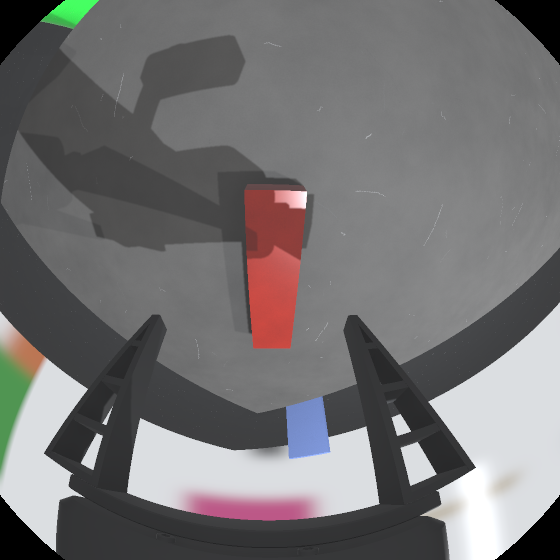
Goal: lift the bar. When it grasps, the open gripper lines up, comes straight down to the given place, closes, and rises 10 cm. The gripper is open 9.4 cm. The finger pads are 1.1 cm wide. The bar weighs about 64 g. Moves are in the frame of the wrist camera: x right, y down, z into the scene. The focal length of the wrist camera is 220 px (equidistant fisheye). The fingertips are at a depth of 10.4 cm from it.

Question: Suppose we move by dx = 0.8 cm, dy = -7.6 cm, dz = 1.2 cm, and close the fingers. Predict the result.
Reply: It's held firmly, and lifts cleanly.

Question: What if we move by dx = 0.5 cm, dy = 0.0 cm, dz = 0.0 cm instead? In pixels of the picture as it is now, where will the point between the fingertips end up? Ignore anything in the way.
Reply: (262, 325)

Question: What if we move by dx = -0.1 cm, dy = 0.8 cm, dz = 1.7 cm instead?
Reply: (254, 333)

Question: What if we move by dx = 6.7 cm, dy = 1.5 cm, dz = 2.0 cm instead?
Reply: (366, 340)

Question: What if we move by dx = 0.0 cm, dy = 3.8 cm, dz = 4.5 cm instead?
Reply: (260, 363)
